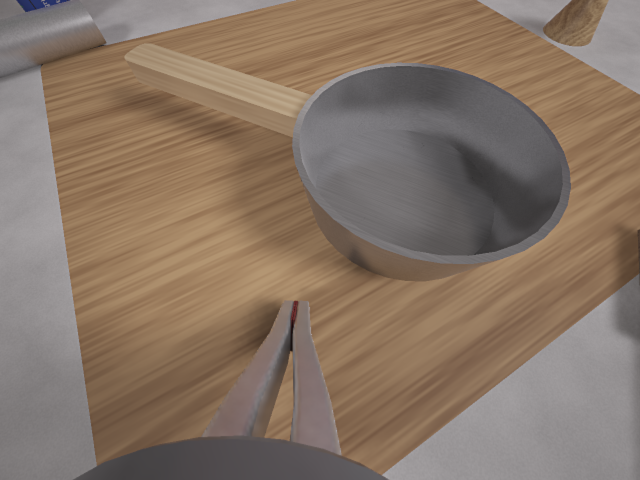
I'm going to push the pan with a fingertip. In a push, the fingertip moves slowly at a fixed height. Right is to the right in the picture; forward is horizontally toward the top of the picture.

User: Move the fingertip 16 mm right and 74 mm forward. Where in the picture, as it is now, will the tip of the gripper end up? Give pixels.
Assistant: [327, 191]

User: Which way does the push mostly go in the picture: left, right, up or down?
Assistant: up

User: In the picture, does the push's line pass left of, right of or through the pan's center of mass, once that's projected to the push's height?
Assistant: Left of it

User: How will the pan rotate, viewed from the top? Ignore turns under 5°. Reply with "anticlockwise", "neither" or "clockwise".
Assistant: clockwise

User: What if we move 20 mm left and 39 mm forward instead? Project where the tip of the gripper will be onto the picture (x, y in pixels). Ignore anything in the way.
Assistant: [262, 241]

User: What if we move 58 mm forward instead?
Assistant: [300, 213]
